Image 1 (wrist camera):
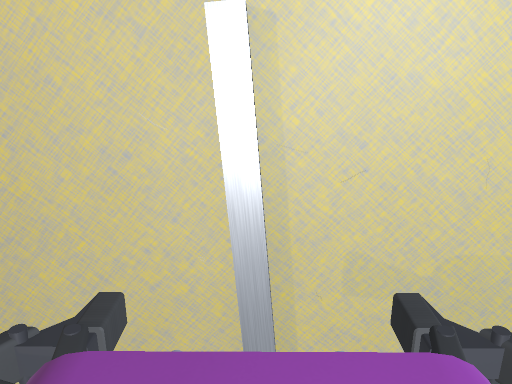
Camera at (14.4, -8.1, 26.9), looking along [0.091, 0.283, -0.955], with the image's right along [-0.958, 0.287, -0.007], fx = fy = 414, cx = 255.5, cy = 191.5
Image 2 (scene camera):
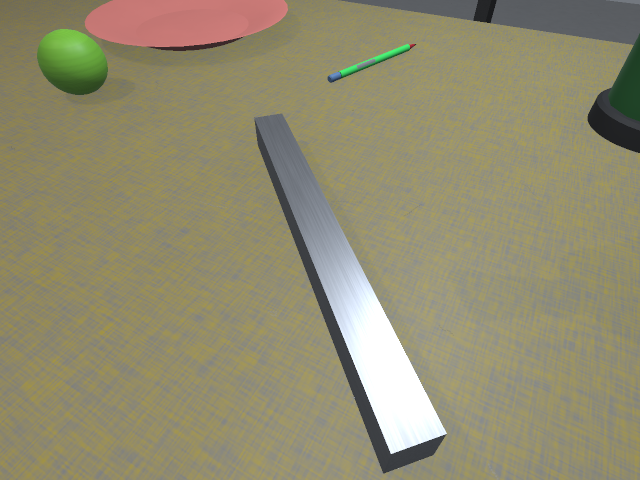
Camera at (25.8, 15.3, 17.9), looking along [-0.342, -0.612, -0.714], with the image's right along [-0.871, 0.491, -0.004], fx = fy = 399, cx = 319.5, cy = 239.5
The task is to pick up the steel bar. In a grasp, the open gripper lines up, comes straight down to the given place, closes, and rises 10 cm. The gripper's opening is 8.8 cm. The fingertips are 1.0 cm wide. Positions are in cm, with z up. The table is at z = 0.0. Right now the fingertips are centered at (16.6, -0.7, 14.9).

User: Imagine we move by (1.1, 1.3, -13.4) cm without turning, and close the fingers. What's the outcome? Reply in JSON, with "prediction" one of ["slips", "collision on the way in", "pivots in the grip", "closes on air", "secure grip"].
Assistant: {"prediction": "secure grip"}

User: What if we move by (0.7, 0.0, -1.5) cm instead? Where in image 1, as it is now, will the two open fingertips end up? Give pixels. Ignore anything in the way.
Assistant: (120, 290) and (359, 290)

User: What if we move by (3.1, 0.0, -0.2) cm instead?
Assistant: (44, 327) and (299, 328)

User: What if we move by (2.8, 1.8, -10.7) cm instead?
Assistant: (149, 243) and (296, 244)

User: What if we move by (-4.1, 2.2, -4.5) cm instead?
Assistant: (263, 270) and (462, 270)

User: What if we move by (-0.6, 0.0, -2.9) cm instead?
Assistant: (163, 262) and (383, 263)

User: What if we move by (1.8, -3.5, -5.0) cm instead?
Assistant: (91, 185) and (297, 185)
